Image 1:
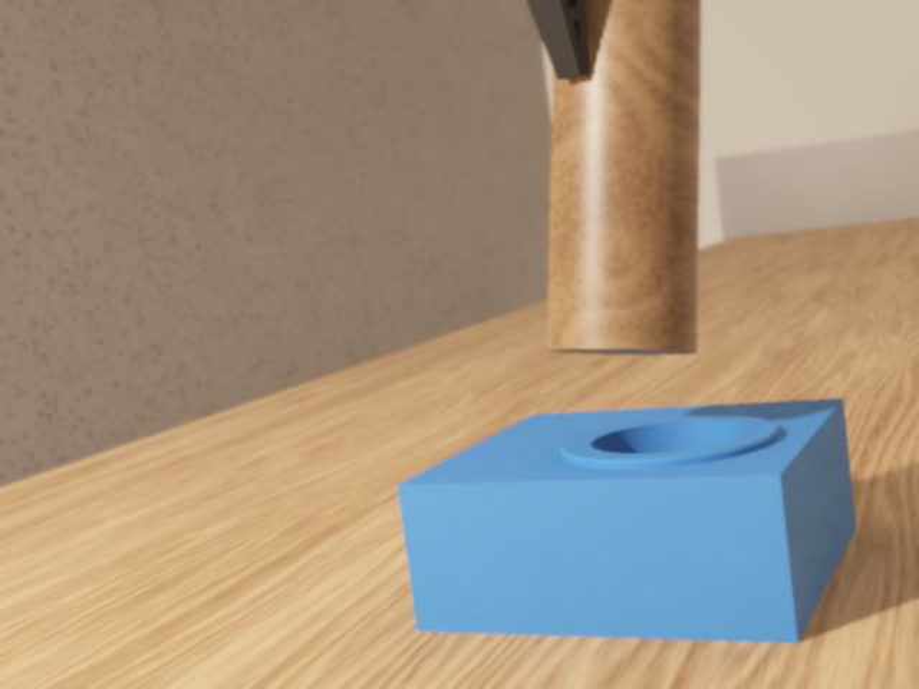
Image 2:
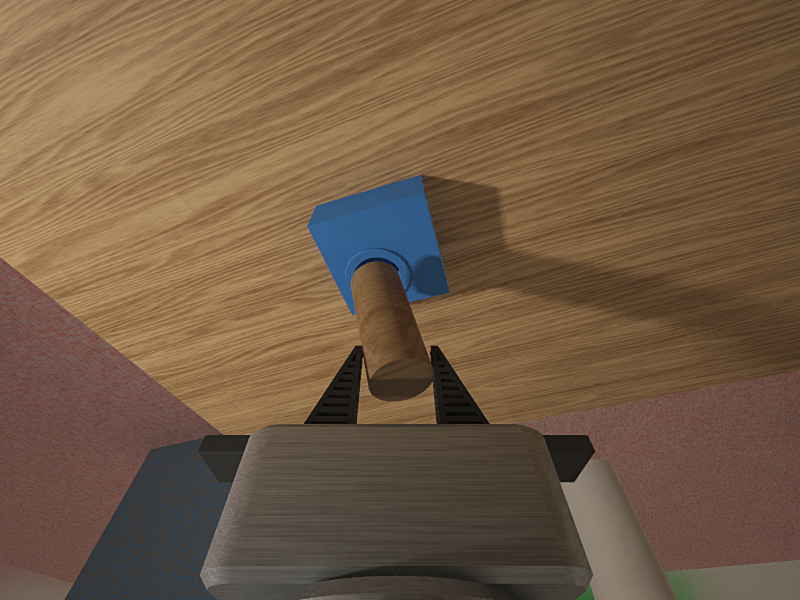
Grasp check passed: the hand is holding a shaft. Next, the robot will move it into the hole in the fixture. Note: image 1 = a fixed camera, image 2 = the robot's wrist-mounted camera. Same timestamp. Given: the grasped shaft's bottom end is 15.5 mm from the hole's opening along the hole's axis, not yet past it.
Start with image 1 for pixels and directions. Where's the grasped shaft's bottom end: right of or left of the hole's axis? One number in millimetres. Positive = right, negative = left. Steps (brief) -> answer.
Tip at (621, 351), hole at (668, 436)
Gap along the axis ≈ 15.5 mm
Pushed straight in, it lands at (631, 435)
Its miss has a component of 36.2 px left
Scale that way ≈ 5.6 px/mm
Offset = 36.2 / 5.6 = 6.5 mm
Final answer: -6.5
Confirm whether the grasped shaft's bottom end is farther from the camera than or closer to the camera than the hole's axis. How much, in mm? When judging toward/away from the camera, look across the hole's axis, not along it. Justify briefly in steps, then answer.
Image 1: tip at (621, 351), hole at (668, 436)
Image 2: tip at (375, 282), hole at (377, 277)
Let g be the gap along the axis, d the offset away from image 1's camera, and s the offset to the right in image 1
s ≈ -6.5 mm
In image 1 it looks 16.0 mm out along the axis: 0.98 g + 0.19 d = 16.0
In image 2 it looks -0.9 mm across the axis (right is positive): 0.77 d + 0.64 s = -0.9
Solving: g = 15.5 mm, d = 4.2 mm
Final answer: 4.2 mm farther
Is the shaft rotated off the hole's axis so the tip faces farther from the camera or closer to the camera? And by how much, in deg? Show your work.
If it were straight, the shaft would be seen about 83° from end-on
It's seen about 92° from end-on
Its tail end leans 92 - 83 = 9° farther from the camera, so its tip points closer to the camera
Final answer: 9 degrees closer
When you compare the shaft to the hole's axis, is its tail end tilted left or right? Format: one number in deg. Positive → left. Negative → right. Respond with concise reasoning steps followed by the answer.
Tip at (621, 351)
50 mm back along its center line: (626, 78)
If it were straight, that would be at (589, 73)
The difference has a component of 35.8 px right
At about 5.61 px/mm, that's 35.8 / 5.61 = 6.4 mm
Its tail end leans asin(6.4 / 50) = 7° that way, so its tip points left
Final answer: -7
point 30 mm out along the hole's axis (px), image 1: (649, 269)
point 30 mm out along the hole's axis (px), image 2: (375, 310)
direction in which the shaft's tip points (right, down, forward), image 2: [-0.20, -0.63, 0.75]
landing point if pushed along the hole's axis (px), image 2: (376, 266)
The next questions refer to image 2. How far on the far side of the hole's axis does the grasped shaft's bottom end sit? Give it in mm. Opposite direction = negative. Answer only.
-7.7
